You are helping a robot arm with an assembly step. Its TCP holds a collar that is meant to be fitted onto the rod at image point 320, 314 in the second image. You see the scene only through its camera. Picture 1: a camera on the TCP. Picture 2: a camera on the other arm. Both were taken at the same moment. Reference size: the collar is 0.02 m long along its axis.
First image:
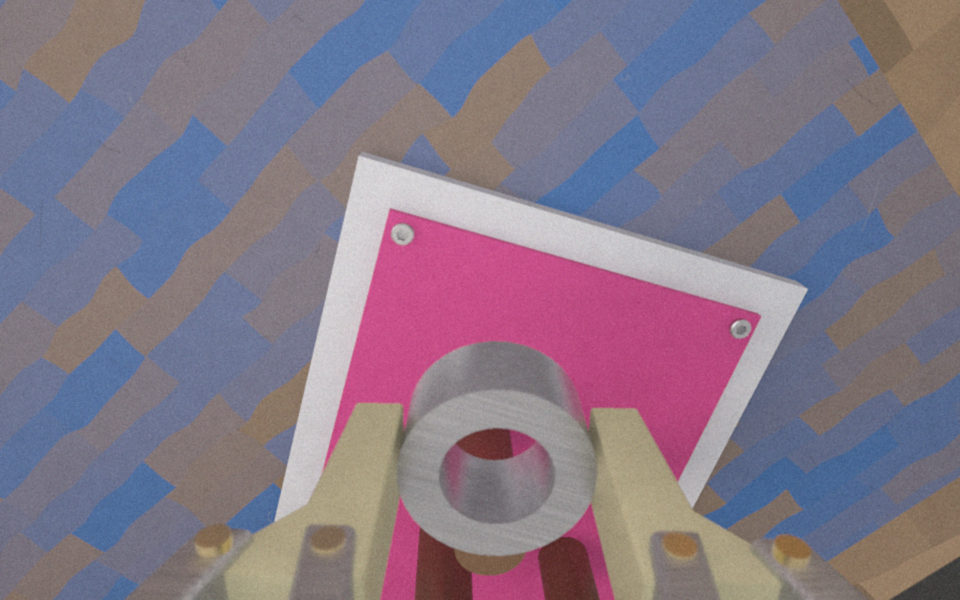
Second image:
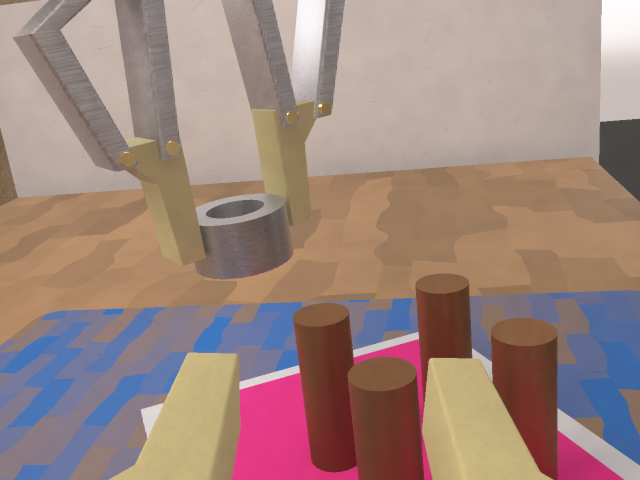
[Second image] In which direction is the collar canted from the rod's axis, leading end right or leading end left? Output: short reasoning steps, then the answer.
Leading end at x=244, y=259
10 mm back along its center line: x=240, y=234
If it were straight, that would be at x=241, y=233
The difference has a component of 1.1 px left
At about 2.76 px/mm, that's 1.1 / 2.76 = 0.4 mm
Its tail end leans asin(0.4 / 10) = 2° that way, so its leading end points right
So: right
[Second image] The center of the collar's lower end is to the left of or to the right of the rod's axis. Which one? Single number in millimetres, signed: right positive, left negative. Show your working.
Leading end at x=244, y=259, rod at x=320, y=314
Gap along the axis ≈ 9.4 mm
Pushed straight on, it lands at x=248, y=283
Its miss has a component of 67.3 px left
Scale that way ≈ 2.87 px/mm
Offset = 67.3 / 2.87 = 23.4 mm
So: -23.4
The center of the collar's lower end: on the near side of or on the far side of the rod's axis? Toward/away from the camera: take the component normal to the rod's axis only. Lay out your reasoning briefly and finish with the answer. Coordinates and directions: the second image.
The second image: leading end at x=244, y=259, rod at x=320, y=314
The first image: leading end at x=495, y=418, rod at x=490, y=548
Let g be the gap along the axis, d the offset away from the second image's camera, and s the offset to the right in the second image
s ≈ -23.4 mm
In the second image it looks 23.1 mm out along the axis: 0.91 g + 0.4 d + 0.02 s = 23.1
In the first image it looks -25.3 mm out along the axis: 0.69 g - 0.59 d + 0.42 s = -25.3
Solving: g = 9.5 mm, d = 37.3 mm
So: far side
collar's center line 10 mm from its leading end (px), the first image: x=496, y=446
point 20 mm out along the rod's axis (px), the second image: x=314, y=256
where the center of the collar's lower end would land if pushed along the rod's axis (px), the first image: x=492, y=395
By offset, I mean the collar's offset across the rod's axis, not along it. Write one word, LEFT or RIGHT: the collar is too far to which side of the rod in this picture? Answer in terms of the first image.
RIGHT
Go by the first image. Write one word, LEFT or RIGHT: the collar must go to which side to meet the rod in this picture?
LEFT
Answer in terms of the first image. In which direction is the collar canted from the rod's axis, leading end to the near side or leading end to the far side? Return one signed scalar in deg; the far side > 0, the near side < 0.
0
